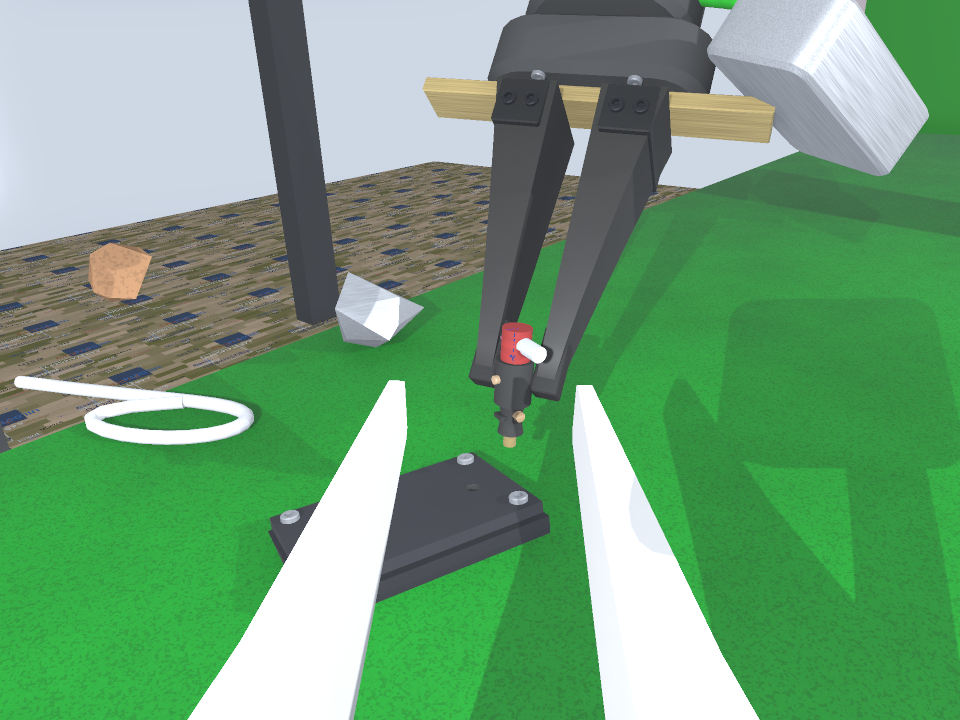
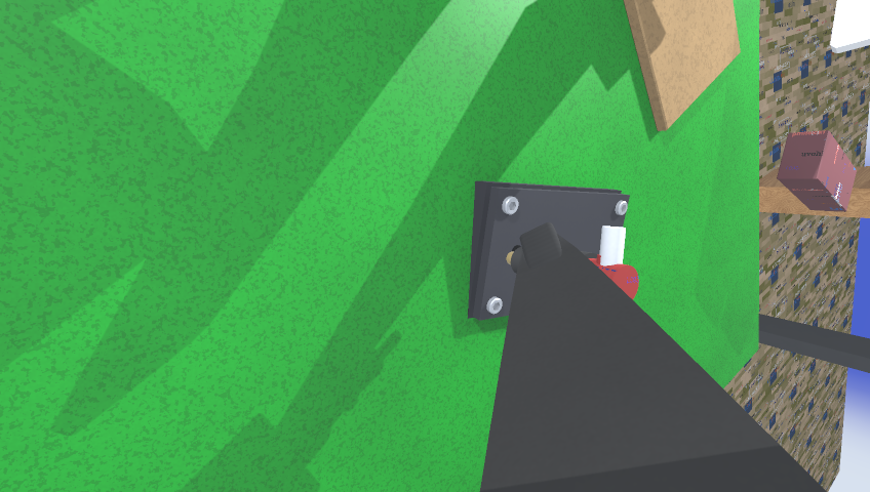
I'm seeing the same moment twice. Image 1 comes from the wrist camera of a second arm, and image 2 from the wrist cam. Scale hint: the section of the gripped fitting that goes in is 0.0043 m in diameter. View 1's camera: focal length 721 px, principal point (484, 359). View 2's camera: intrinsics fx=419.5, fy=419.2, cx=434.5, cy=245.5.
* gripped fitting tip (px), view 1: (509, 444)
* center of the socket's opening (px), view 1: (473, 487)
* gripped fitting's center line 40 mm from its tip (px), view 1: (517, 332)
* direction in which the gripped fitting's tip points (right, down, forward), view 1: [-0.05, 0.93, 0.37]
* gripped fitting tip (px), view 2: (511, 258)
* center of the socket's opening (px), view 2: (516, 251)
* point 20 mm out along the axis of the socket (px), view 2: (559, 268)
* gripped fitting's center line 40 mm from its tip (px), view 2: (618, 284)
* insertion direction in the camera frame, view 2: [-0.54, -0.26, 0.80]
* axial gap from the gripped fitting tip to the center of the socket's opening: 0.0120 m
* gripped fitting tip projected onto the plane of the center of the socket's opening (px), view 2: (487, 248)
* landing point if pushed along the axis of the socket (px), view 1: (512, 476)
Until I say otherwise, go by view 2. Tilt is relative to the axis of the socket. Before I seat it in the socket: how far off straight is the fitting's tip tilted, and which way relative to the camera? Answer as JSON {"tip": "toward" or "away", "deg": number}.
{"tip": "away", "deg": 8}
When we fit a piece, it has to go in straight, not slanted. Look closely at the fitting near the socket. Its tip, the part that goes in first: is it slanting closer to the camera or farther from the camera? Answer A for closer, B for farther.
B
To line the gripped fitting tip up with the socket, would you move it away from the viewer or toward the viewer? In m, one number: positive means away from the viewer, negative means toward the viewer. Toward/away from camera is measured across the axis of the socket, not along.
0.0141
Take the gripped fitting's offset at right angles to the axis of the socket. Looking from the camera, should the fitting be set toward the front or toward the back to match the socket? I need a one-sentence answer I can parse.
It should be set toward the back.
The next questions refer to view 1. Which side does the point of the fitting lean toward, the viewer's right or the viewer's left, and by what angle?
The viewer's left, 8°
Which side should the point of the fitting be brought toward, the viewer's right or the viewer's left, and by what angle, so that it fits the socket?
The viewer's right, 8°
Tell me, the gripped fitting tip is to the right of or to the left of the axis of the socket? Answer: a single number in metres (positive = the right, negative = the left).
0.0135
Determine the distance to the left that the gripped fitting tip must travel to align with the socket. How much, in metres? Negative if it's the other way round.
0.0135
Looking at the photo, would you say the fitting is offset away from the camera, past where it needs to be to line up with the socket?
Yes
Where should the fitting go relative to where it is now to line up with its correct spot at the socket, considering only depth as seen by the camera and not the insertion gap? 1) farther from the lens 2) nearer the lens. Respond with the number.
2
